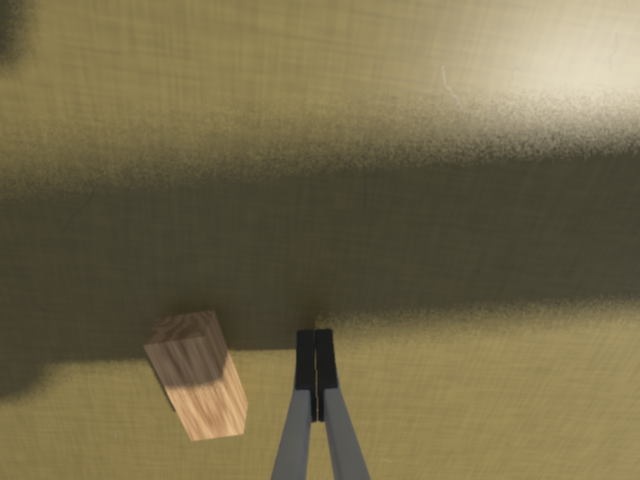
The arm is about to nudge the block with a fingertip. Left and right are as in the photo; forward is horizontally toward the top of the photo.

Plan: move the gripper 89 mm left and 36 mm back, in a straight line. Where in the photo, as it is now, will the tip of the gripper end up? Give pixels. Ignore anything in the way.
[118, 412]

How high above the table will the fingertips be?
8 mm

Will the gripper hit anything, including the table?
Yes.

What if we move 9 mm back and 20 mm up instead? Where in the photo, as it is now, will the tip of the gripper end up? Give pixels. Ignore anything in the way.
[316, 401]

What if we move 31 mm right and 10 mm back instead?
[387, 362]
